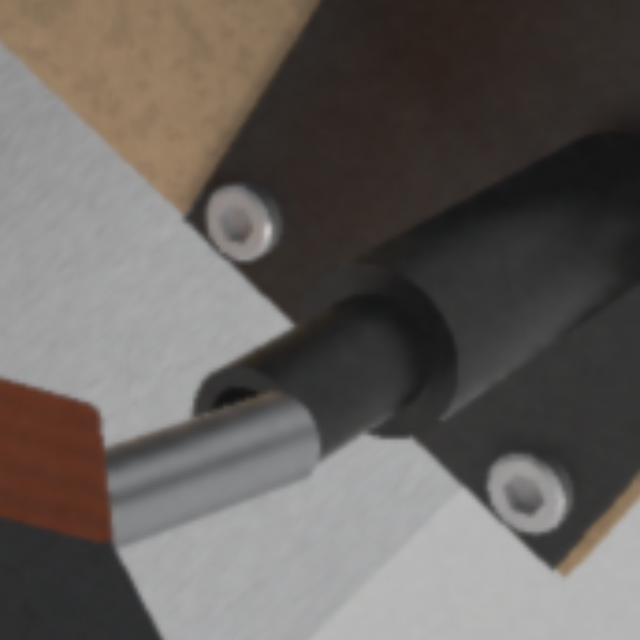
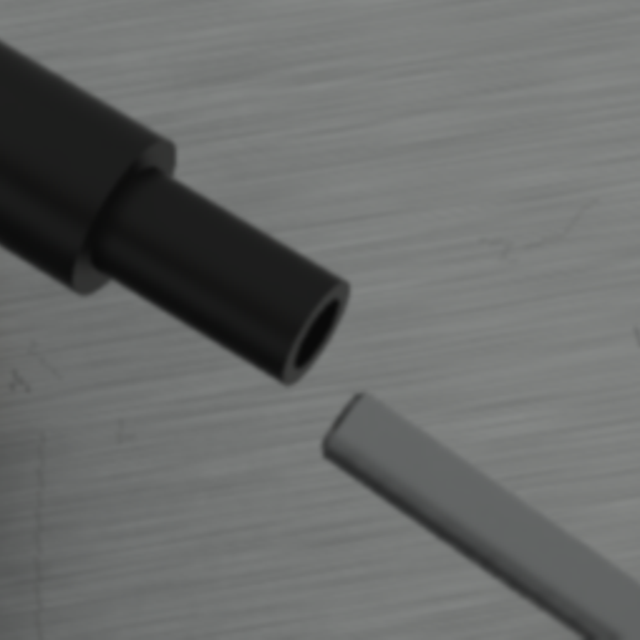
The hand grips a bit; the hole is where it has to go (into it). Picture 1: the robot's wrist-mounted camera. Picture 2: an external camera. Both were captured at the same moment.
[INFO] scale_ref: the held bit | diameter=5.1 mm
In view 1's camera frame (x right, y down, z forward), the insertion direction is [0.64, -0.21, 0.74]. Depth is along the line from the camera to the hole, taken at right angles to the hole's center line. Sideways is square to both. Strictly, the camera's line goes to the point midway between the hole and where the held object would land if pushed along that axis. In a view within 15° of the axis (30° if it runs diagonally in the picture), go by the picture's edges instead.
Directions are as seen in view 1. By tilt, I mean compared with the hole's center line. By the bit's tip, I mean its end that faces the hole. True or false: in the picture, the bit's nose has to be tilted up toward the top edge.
True
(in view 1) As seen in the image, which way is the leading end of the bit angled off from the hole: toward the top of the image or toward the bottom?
bottom
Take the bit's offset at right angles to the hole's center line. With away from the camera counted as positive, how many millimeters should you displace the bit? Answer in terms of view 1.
6.9 mm
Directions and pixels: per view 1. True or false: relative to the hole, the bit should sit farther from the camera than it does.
True
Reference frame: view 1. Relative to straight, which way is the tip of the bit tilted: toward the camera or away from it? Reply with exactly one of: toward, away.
toward
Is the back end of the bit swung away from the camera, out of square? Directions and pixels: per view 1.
Yes
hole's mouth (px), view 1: [247, 429]
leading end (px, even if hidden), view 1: [288, 436]
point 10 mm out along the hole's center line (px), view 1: [149, 489]
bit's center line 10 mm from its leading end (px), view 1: [165, 479]
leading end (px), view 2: [339, 419]
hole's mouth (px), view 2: [316, 334]
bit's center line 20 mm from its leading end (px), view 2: [605, 606]
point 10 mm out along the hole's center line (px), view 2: [447, 413]
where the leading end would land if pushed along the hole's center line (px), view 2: [266, 374]
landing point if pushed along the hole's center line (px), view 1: [340, 403]
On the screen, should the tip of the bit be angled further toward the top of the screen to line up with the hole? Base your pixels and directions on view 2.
No
